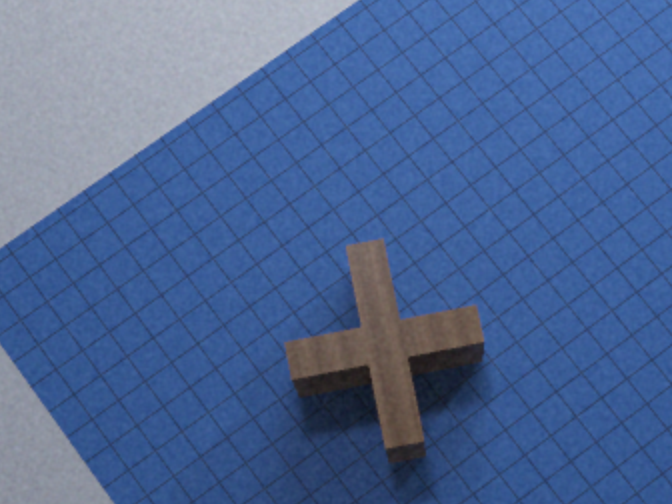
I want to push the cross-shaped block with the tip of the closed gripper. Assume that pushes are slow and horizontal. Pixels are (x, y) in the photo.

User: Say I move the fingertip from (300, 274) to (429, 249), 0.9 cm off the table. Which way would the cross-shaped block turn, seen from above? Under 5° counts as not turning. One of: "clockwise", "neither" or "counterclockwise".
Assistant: clockwise
